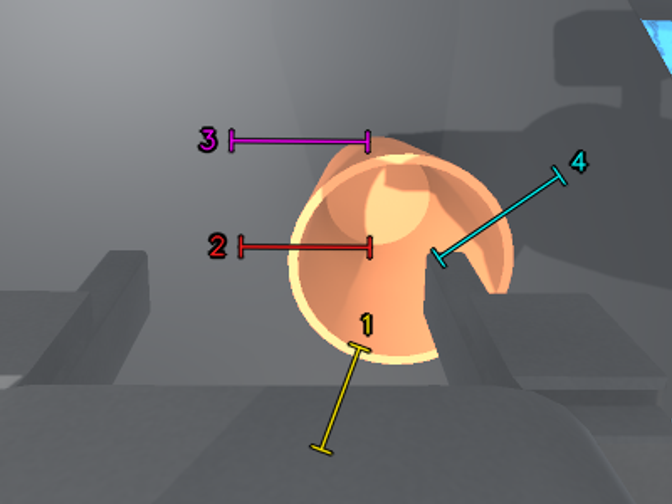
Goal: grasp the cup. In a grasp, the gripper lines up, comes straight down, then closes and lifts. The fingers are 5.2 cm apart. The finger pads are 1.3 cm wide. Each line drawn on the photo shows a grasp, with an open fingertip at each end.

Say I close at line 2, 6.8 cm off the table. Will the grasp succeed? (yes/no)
yes
